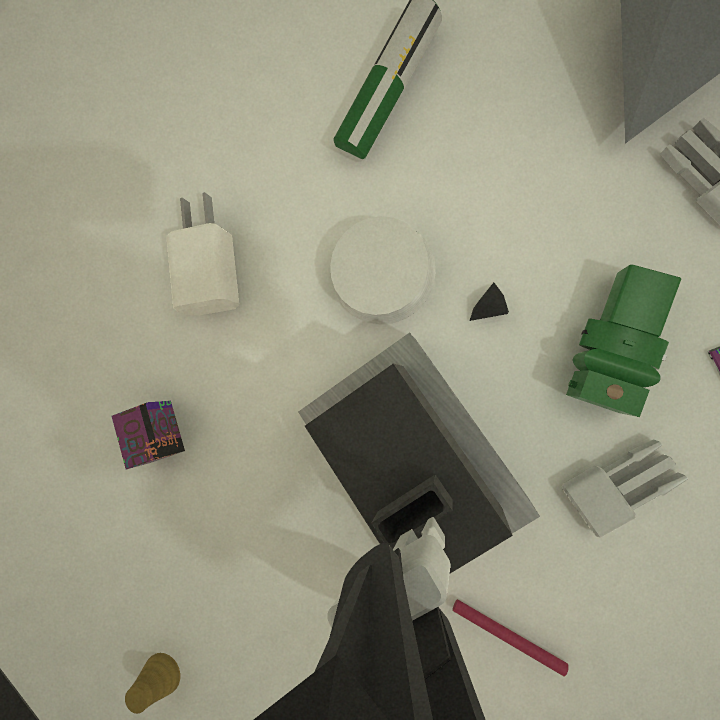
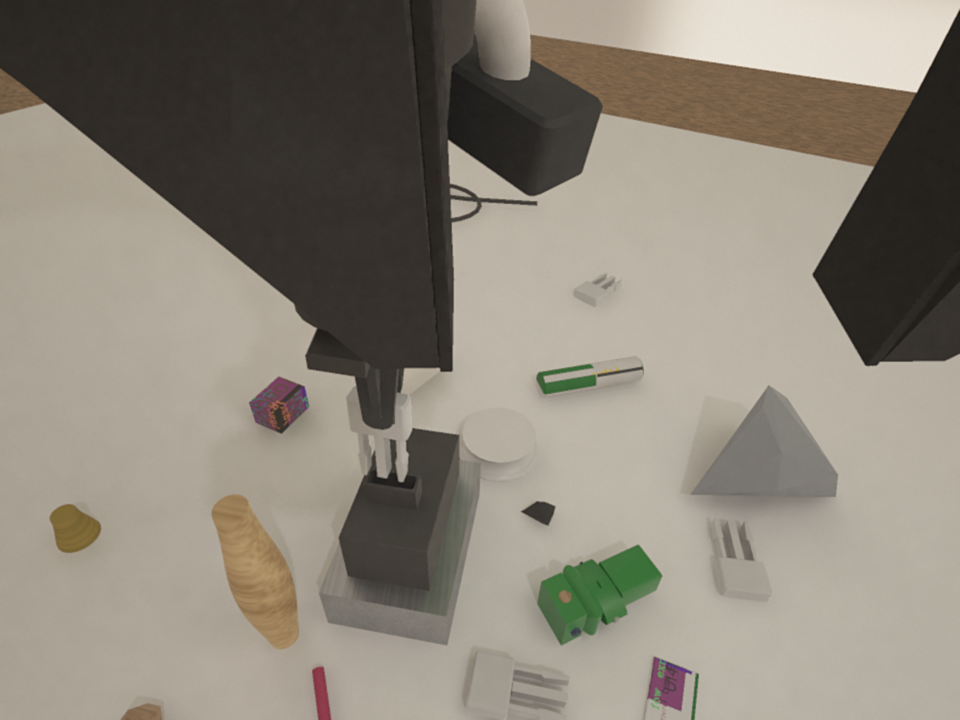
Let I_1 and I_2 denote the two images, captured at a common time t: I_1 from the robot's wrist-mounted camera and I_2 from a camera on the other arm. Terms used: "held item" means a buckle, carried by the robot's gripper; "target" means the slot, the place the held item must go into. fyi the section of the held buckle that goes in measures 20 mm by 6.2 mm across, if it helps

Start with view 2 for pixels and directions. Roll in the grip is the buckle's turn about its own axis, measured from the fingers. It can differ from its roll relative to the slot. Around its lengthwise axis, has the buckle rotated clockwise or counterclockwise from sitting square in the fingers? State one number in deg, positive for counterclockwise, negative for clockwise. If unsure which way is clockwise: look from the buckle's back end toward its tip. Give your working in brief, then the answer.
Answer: Across its tip, its midline runs from x=364, y=468 to x=405, y=476
Square in the fingers, that would run from x=363, y=470 to x=405, y=475
So it's rolled about 6° clockwise
Answer: -6

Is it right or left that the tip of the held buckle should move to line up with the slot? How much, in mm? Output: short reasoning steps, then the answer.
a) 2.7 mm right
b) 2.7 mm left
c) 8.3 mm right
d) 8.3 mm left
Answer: Tip at x=384, y=472, slot at x=392, y=479
Gap along the axis ≈ 9.3 mm
Pushed straight in, it lands at x=386, y=486
Its miss has a component of 6.3 px left
Scale that way ≈ 2.33 px/mm
Offset = 6.3 / 2.33 = 2.7 mm
Answer: a

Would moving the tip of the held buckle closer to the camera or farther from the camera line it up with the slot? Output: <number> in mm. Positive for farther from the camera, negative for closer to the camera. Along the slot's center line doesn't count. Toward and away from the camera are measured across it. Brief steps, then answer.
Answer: View 2: tip at x=384, y=472, slot at x=392, y=479
View 1: tip at x=412, y=541, slot at x=410, y=517
Let g be the gap along the axis, d the offset away from view 2's camera, and s the offset to the right in view 2
s ≈ -2.7 mm
In view 2 it looks 3.2 mm out along the axis: 0.62 g + 0.78 d + 0.01 s = 3.2
In view 1 it looks 2.4 mm across the axis (right is positive): -0.96 d + 0.27 s = 2.4
Solving: g = 9.3 mm, d = -3.3 mm
Answer: 3.3

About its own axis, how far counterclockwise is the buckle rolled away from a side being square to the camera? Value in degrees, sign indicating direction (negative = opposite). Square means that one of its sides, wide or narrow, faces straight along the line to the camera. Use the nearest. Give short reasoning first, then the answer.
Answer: Across its tip, its midline runs from x=364, y=468 to x=405, y=476
Square to the camera, that would run from x=363, y=475 to x=406, y=470
So it's rolled about 23° clockwise
Answer: -23

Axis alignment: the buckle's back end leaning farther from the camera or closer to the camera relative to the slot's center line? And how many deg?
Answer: Farther, 3 degrees

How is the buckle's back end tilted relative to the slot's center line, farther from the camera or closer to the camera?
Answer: Farther

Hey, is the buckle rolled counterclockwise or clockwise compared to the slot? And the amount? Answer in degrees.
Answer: Clockwise, 2 degrees

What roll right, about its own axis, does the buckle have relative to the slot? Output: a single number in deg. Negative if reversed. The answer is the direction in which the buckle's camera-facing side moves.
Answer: -2

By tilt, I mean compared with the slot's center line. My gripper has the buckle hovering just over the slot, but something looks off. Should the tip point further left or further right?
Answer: Further right.
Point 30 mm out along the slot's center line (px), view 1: x=398, y=555
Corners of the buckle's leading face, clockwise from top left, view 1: x=380, y=547, x=433, y=516, x=445, y=536, x=391, y=567
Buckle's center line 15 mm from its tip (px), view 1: x=404, y=559
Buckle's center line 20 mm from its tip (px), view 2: x=381, y=438
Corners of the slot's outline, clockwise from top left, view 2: x=371, y=469, x=417, y=476, x=413, y=489, x=366, y=482
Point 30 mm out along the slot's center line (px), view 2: x=386, y=433
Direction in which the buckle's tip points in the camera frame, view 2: [-0.04, 0.80, 0.60]
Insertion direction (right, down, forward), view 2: [-0.02, 0.76, 0.65]
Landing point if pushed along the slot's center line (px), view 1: x=415, y=530

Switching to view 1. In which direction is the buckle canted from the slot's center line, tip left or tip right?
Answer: Right

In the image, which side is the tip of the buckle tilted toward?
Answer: Right
